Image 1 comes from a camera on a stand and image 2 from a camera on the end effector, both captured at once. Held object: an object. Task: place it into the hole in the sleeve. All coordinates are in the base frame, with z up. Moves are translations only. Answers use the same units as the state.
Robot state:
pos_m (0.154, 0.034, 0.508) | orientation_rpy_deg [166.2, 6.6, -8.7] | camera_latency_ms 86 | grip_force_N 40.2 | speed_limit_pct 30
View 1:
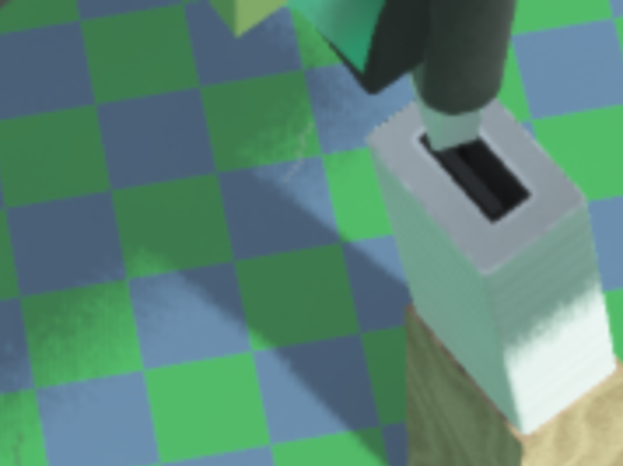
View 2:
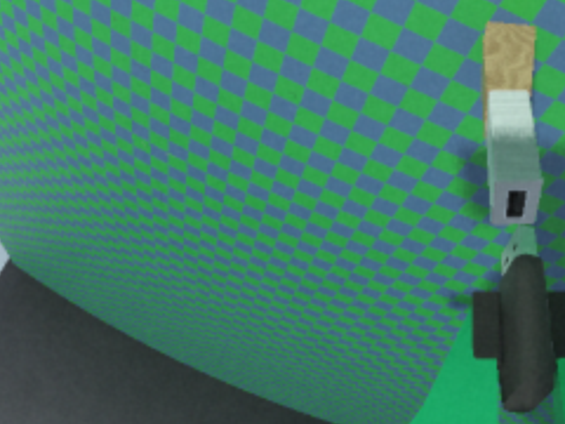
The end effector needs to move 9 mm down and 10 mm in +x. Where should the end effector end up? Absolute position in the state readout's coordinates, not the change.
(0.164, 0.034, 0.499)
